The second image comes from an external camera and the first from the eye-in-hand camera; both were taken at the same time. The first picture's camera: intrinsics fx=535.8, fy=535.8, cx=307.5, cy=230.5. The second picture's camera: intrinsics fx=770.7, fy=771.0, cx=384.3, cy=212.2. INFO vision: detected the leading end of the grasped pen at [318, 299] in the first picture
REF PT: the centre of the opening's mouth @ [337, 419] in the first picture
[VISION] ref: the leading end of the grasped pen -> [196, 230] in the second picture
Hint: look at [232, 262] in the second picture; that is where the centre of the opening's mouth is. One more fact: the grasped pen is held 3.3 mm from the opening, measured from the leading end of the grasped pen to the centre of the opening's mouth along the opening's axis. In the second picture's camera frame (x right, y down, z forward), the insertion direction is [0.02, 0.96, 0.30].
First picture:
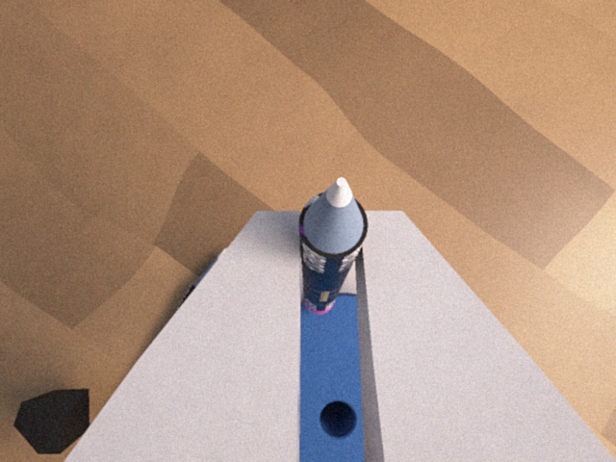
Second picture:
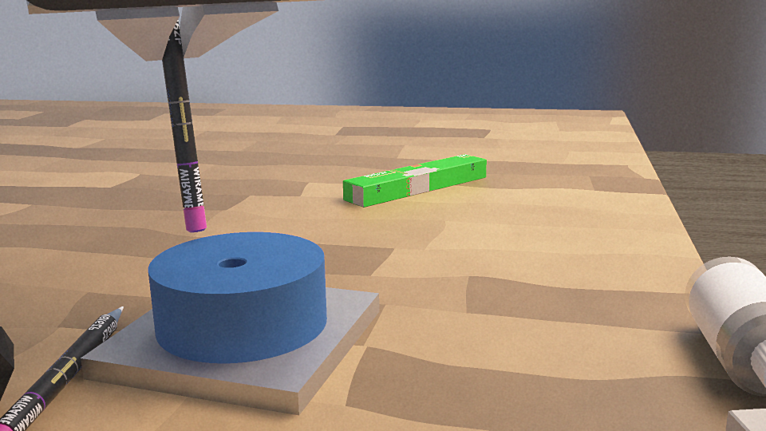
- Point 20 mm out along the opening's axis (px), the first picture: [343, 442]
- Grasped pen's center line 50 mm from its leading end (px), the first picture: [324, 272]
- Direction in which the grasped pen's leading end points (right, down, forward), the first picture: [0.00, 0.23, 0.97]
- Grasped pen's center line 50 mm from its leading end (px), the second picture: [179, 107]
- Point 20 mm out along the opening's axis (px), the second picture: [228, 211]
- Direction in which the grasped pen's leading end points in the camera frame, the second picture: [0.10, 0.98, 0.17]
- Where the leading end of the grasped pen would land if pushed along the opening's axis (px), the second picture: [197, 238]
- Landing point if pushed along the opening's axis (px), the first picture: [318, 298]

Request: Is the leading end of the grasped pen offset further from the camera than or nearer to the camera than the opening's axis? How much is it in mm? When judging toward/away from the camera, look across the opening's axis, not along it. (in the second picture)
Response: Further, 31.9 mm

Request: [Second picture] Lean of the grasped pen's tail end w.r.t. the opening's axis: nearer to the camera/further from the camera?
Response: Further

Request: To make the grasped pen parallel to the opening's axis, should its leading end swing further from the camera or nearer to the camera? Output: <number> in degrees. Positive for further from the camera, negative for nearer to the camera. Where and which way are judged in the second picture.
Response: 9

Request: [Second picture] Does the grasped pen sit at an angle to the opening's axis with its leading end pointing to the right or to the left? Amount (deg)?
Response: Right, 3°

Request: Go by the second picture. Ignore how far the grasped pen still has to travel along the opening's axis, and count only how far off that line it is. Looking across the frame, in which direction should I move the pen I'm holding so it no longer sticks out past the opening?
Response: To the right.
